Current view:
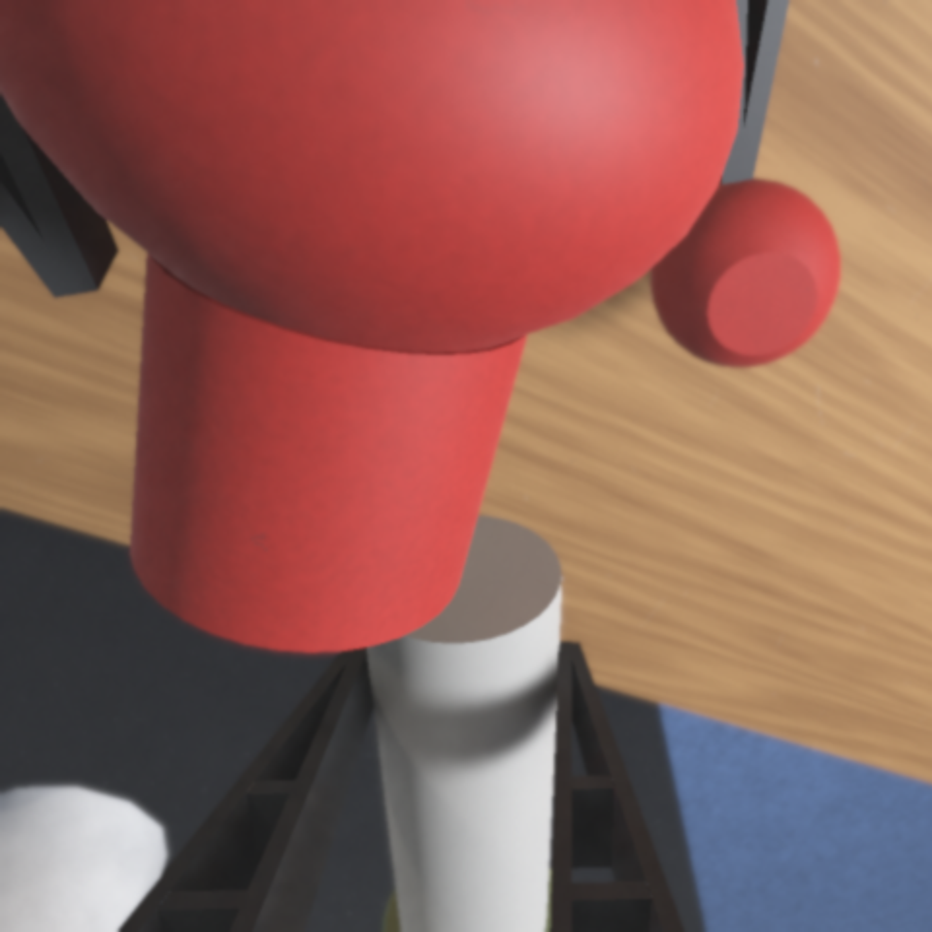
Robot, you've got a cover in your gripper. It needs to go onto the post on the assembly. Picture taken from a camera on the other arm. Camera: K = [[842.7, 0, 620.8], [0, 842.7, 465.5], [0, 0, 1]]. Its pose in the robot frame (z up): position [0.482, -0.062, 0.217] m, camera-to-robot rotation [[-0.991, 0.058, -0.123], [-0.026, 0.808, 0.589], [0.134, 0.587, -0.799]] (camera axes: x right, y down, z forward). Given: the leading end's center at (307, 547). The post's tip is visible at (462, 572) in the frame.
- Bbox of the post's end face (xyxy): [359, 514, 561, 643]
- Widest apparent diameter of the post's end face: 203 px
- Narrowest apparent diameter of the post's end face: 128 px
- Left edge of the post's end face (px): (359, 585)
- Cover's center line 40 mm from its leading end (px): (396, 26)
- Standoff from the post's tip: 13.9 mm
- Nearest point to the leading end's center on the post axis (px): (458, 462)
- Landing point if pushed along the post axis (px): (326, 667)

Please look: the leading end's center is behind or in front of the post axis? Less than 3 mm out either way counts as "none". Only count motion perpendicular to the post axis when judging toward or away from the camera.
In front

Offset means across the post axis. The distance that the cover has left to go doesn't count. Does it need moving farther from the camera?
Yes.

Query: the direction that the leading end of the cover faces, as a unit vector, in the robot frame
[0.29, 0.95, 0.11]

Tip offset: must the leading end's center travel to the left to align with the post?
No

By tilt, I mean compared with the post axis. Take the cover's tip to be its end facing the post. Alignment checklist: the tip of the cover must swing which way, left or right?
right

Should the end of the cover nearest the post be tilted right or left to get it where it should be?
right

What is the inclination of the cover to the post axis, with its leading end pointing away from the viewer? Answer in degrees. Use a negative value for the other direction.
-1.0

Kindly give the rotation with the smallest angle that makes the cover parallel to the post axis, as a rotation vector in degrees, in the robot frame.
[-3, -1, 14]

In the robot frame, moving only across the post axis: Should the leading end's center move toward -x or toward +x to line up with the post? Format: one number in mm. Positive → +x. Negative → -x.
-11.9
